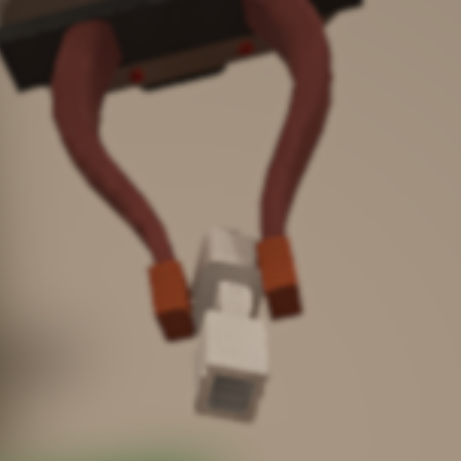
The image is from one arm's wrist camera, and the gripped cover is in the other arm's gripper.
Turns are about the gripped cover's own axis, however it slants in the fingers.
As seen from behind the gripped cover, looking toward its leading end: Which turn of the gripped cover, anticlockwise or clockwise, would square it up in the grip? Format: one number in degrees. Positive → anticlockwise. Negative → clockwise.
-26
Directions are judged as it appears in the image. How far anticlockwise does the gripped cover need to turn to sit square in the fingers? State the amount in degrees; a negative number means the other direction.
26
